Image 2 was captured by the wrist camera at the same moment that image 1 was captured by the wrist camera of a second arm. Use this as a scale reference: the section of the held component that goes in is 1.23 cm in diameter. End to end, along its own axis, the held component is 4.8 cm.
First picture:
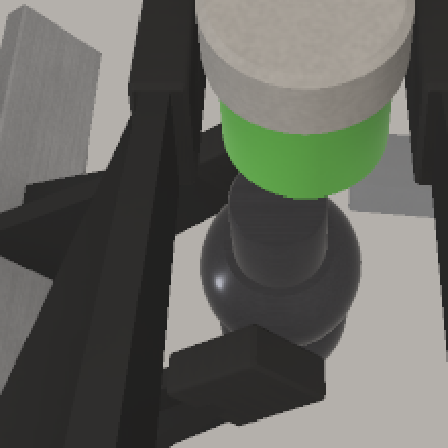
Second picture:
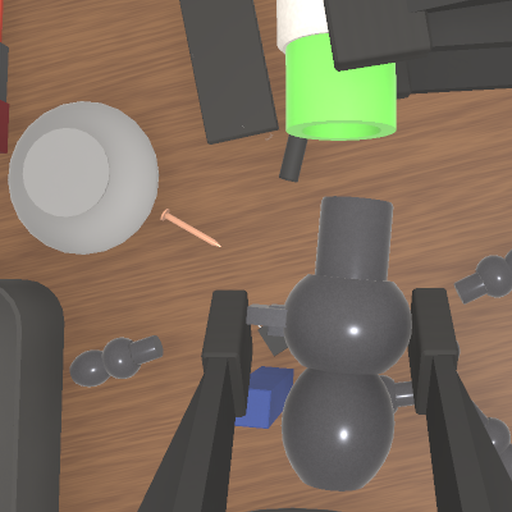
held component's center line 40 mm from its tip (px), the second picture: (336, 436)
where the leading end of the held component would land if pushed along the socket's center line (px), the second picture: (357, 127)
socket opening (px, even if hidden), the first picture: (305, 124)
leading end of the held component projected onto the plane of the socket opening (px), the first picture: (276, 143)
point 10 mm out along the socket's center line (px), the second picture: (341, 188)
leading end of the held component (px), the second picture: (357, 200)
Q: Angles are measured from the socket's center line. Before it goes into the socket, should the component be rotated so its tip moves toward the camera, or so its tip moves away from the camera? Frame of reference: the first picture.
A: It should be rotated so its tip moves away from the camera.
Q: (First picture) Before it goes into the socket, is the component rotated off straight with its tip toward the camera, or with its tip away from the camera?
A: It's rotated with its tip toward the camera.
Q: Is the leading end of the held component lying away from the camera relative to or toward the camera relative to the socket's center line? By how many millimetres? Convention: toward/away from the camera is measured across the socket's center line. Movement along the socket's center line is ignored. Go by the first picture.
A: toward, 2.5 mm
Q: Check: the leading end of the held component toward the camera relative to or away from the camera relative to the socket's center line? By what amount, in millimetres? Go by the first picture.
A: toward, 2.5 mm
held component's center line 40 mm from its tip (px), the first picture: (283, 312)
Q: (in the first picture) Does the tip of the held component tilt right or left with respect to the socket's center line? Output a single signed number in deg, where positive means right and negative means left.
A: 0
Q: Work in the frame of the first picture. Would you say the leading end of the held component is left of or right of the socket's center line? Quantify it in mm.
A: left, 3.4 mm
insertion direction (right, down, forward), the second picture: [-0.01, -1.00, 0.02]
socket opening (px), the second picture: (341, 131)
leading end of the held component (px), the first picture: (278, 199)
